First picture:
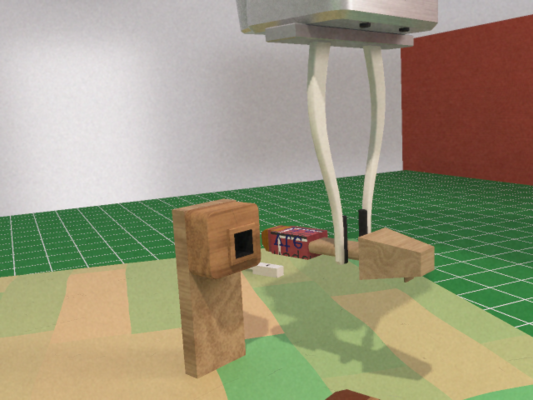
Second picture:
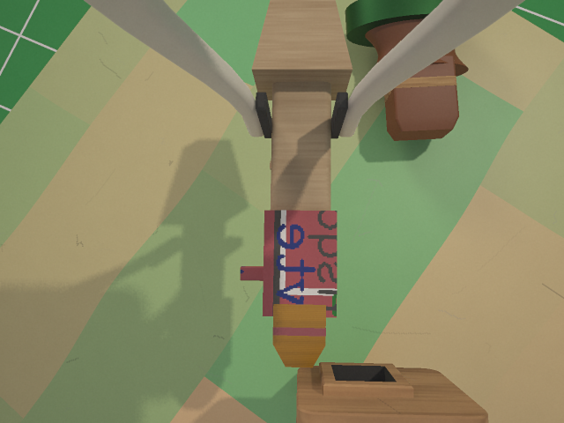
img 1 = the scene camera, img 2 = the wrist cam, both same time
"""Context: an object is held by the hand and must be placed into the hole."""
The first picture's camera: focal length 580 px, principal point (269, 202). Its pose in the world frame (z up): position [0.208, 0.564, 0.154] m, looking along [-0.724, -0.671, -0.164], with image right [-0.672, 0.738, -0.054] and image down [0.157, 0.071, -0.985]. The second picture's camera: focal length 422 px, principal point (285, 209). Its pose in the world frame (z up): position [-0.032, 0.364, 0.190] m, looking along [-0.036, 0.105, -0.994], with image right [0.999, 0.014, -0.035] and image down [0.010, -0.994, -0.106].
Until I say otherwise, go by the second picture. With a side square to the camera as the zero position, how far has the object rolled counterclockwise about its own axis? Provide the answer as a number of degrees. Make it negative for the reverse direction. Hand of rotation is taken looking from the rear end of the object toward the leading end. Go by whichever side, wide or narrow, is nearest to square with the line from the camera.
0
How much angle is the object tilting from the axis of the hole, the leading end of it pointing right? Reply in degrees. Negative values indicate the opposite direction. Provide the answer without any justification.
0
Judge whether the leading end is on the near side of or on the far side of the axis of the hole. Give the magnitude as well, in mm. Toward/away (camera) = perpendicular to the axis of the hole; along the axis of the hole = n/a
near side, 2 mm
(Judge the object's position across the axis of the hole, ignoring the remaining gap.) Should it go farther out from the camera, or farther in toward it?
Farther out from the camera, 2 mm.
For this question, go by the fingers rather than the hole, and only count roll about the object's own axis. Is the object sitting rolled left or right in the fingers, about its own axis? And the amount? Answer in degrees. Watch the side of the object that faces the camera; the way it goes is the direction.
0°
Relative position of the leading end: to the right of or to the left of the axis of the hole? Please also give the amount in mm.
left, 16 mm
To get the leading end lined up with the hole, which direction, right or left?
right
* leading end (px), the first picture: (265, 236)
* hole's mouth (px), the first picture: (243, 243)
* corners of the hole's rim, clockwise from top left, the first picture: (233, 233), (252, 228), (253, 253), (235, 259)
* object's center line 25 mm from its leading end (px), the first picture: (298, 241)
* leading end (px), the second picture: (299, 363)
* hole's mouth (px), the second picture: (361, 372)
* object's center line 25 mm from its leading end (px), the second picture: (300, 264)
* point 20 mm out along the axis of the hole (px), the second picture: (361, 292)
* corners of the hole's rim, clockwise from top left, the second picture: (331, 364), (384, 366), (397, 382), (335, 380)
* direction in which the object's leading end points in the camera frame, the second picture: [-0.01, 0.99, -0.11]
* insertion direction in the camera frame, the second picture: [-0.01, 0.99, -0.11]
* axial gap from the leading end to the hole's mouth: 2 mm
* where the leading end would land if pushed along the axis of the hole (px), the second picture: (298, 372)
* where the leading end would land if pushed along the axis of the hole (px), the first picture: (262, 236)
